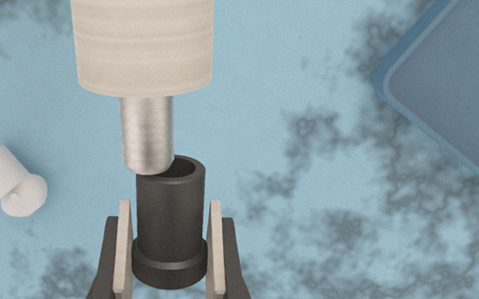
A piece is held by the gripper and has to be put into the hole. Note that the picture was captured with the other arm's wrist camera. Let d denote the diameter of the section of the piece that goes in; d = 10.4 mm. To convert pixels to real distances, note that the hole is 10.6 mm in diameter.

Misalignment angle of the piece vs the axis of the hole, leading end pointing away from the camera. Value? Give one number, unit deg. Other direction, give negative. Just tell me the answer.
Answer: +1
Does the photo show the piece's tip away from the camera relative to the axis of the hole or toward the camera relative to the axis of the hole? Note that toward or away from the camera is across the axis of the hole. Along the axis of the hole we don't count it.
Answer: toward
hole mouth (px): (170, 167)
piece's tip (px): (148, 165)
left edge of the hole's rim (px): (145, 167)
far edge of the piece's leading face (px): (148, 156)
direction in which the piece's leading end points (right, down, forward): [0.02, 0.87, 0.49]
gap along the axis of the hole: 1.8 mm
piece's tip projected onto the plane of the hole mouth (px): (148, 173)
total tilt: 2°
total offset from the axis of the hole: 5.5 mm
